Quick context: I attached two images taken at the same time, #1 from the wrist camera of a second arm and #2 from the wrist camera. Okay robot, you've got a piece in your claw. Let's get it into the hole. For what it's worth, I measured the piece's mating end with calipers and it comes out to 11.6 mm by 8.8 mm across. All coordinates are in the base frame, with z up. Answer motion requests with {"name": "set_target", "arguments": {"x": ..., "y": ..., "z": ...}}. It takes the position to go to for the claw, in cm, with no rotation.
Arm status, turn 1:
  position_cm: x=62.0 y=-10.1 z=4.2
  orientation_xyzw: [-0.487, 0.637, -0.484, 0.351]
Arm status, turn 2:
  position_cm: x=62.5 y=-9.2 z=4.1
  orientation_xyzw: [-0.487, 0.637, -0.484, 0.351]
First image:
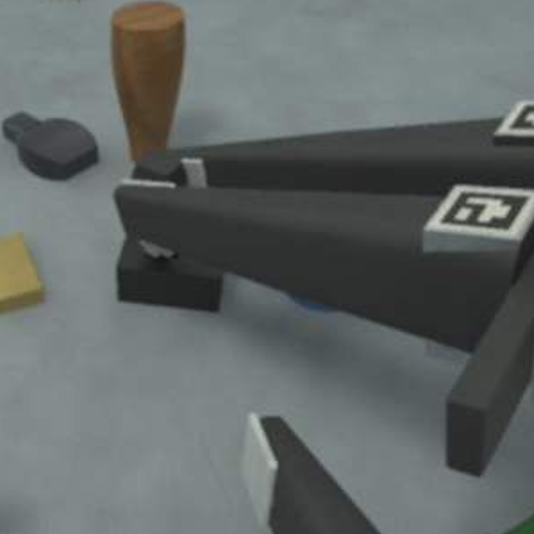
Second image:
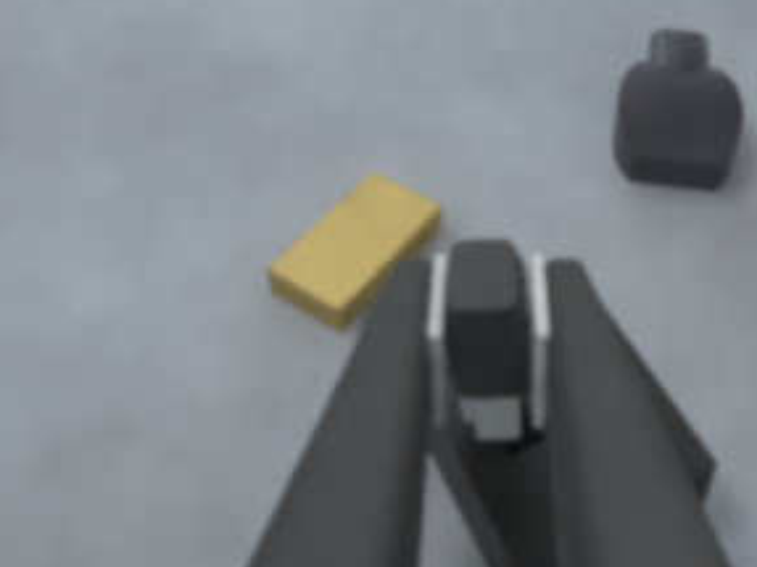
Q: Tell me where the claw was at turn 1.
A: x=62.0 y=-10.1 z=4.2
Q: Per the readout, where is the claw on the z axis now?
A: 4.1
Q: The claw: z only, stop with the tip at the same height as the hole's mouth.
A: {"name": "set_target", "arguments": {"x": 62.5, "y": -9.2, "z": 3.7}}
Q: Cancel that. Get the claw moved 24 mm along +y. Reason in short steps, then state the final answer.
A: Now at x=62.5 y=-9.2 z=4.1
Move by x=0.0 y=2.4 z=0.0
x: 62.5 + 0.0 = 62.5
y: -9.2 + 2.4 = -6.8
z: 4.1 + 0.0 = 4.1
=> {"name": "set_target", "arguments": {"x": 62.5, "y": -6.8, "z": 4.1}}
